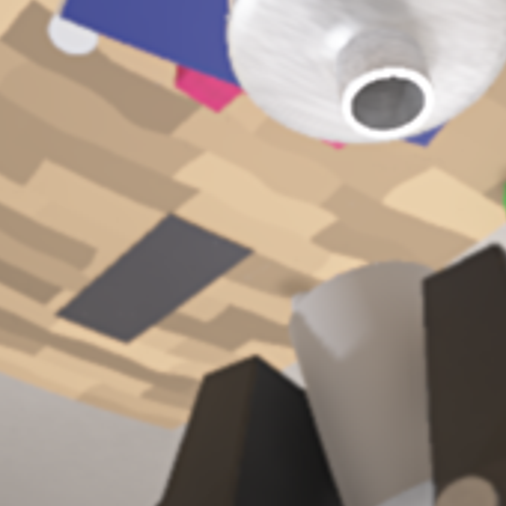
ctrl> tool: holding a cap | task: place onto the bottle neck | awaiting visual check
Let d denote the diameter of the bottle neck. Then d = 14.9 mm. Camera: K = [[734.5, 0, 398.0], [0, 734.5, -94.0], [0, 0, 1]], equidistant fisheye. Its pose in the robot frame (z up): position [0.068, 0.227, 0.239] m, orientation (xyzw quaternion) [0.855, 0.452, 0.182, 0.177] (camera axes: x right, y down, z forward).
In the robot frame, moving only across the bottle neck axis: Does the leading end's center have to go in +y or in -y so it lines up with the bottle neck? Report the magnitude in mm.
+y, 5.0 mm

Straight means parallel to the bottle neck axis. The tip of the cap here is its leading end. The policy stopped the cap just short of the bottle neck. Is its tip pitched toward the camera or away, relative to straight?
Its tip is pitched away from the camera.

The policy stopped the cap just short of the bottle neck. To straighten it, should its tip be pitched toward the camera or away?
Its tip should be pitched toward the camera.

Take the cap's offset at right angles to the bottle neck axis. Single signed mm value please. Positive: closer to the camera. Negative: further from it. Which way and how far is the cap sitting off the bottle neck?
3.7

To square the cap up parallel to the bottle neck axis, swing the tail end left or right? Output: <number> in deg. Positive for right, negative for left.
-11

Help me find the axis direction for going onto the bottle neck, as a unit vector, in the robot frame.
[0.00, 0.00, -1.00]

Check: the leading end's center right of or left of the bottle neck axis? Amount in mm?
left, 7.5 mm

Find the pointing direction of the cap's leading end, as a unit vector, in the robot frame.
[-0.02, -0.19, -0.98]

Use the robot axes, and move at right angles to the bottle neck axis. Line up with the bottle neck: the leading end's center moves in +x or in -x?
+x

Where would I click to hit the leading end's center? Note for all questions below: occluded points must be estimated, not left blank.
(368, 312)

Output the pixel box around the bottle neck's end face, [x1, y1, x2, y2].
[340, 68, 435, 137]

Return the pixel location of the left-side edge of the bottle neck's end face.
(340, 112)

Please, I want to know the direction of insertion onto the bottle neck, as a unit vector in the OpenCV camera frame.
[-0.15, -0.47, 0.87]

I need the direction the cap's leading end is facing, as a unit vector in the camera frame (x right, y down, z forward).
[-0.32, -0.37, 0.87]

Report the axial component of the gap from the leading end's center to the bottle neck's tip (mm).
38.1 mm

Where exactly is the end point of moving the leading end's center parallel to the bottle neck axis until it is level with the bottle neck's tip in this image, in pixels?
(337, 95)

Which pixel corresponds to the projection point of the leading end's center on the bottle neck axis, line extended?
(434, 316)
